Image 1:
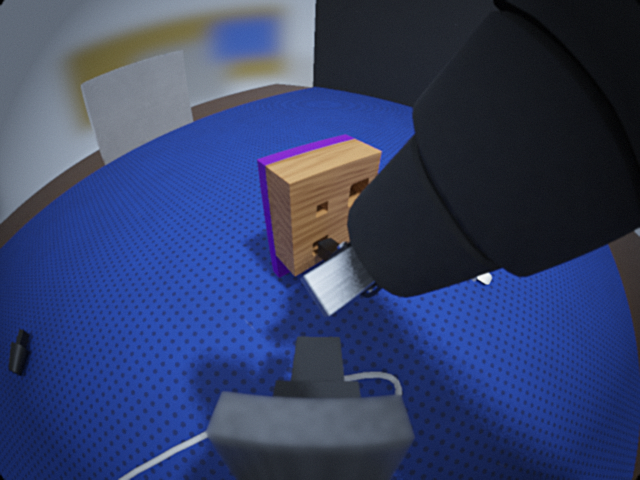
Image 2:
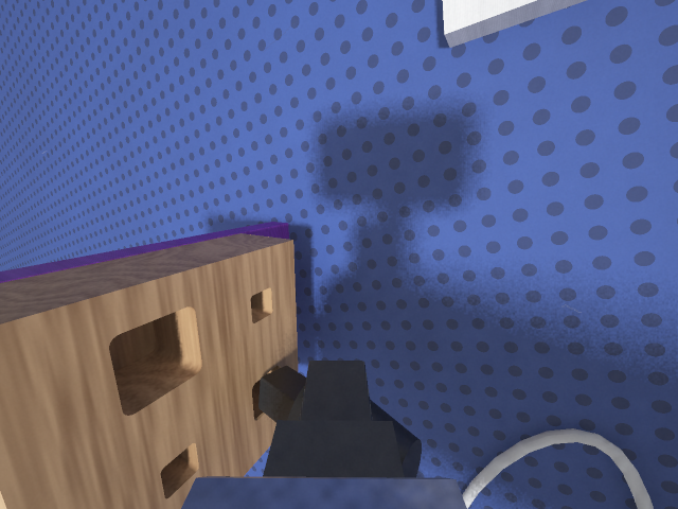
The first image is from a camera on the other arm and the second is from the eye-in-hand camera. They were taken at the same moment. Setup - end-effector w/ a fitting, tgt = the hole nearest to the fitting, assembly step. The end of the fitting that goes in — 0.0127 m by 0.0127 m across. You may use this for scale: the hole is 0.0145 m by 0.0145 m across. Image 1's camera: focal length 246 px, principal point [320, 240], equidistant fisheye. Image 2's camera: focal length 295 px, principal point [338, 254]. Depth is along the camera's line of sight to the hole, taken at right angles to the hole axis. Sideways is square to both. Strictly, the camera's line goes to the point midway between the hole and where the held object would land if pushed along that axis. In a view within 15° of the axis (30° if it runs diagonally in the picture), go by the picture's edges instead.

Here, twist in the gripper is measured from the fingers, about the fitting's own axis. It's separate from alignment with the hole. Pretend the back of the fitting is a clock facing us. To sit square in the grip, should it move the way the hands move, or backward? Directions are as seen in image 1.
It should move backward, 7°.
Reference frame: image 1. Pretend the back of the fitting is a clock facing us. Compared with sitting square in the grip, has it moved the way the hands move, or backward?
It has moved the way the hands move, 7°.
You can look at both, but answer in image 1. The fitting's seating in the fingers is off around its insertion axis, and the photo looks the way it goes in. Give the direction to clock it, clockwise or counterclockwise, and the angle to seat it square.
counterclockwise, 7°
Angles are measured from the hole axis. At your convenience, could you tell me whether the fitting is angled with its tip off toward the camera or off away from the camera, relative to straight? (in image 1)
Away
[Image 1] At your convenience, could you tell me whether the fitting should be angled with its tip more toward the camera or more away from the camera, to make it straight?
Toward
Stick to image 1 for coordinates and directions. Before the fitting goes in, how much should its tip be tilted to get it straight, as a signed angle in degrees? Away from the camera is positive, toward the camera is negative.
-10°
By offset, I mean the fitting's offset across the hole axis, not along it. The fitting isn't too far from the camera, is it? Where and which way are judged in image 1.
Yes, it is.
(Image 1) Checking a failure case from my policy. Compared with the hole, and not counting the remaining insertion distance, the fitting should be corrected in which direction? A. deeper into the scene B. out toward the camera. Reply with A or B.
B
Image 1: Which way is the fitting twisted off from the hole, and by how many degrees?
Clockwise, 7°
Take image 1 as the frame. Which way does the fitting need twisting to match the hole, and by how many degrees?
Counterclockwise, 7°
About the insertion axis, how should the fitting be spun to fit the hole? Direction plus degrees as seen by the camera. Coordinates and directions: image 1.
CCW 7°
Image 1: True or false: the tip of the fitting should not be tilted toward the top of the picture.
False
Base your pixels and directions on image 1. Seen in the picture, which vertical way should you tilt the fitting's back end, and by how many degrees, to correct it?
Down, 4°
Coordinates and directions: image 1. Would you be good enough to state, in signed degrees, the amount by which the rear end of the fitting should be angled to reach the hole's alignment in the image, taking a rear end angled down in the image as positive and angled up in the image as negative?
+4°
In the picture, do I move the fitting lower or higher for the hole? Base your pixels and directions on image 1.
Move it lower in the picture.
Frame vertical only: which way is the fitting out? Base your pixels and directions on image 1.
Toward the top
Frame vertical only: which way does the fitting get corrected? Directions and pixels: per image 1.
Toward the bottom
